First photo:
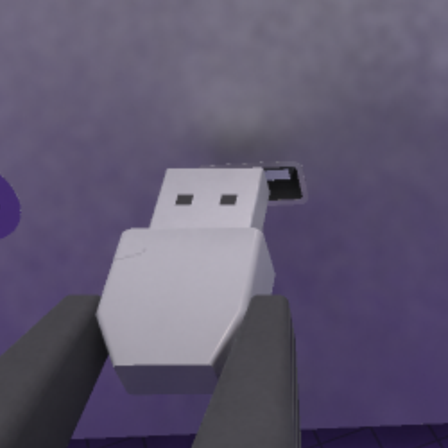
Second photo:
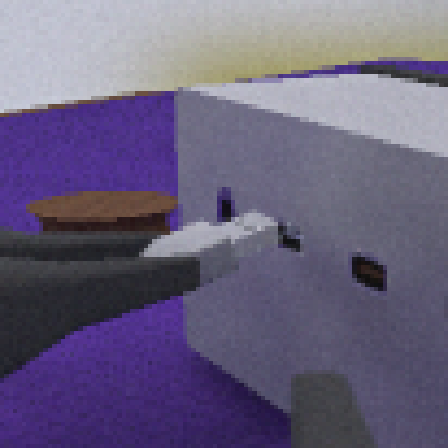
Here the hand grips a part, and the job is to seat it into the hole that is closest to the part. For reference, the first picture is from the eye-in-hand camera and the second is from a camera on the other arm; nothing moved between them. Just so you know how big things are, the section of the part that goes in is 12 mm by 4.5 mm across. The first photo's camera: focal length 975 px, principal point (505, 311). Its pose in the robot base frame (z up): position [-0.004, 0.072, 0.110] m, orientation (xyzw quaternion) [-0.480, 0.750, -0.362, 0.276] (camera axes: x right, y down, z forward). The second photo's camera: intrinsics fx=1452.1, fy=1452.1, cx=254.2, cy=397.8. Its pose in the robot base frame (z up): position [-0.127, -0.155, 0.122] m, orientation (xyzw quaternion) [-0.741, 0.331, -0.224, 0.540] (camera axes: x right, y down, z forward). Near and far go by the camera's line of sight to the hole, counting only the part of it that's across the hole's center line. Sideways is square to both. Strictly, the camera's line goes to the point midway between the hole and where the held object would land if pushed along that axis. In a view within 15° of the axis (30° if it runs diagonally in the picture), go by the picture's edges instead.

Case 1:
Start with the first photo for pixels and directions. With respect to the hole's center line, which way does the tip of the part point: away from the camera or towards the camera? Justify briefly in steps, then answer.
Tip at (219, 180)
30 mm back along its center line: (169, 377)
If it were straight, that would be at (145, 322)
The difference has a component of 47.8 px away from the camera
At about 7.25 px/mm, that's 47.8 / 7.25 = 6.6 mm
Its tail end leans asin(6.6 / 30) = 13° that way, so its tip points towards the camera
Answer: Towards
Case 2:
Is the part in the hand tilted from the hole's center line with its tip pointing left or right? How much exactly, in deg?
Left, 9°
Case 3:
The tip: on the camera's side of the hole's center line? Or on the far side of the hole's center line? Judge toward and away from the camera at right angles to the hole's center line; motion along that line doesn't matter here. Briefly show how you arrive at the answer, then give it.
The first photo: tip at (219, 180), hole at (253, 185)
The second photo: tip at (268, 224), hole at (290, 238)
Let g be the gap along the axis, d the offset away from the first photo's camera, and s the offset to the right in the first photo
s ≈ -4.0 mm
In the first photo it looks 1.2 mm out along the axis: 0.53 g + 0.85 d + 0.02 s = 1.2
In the second photo it looks 4.7 mm out along the axis: 0.91 g + 0.3 d - 0.28 s = 4.7
Solving: g = 4.3 mm, d = -1.2 mm
Answer: Camera's side
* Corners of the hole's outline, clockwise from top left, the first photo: (202, 171), (296, 166), (303, 198), (211, 203)
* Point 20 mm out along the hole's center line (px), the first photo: (214, 269)
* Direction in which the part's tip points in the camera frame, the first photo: [-0.01, -0.78, 0.62]
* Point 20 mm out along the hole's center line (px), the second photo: (209, 248)
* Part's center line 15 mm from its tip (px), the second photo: (209, 249)
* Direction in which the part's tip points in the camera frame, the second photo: [0.88, -0.40, 0.28]
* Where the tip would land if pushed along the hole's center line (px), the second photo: (285, 222)
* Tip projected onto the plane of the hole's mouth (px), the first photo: (227, 164)
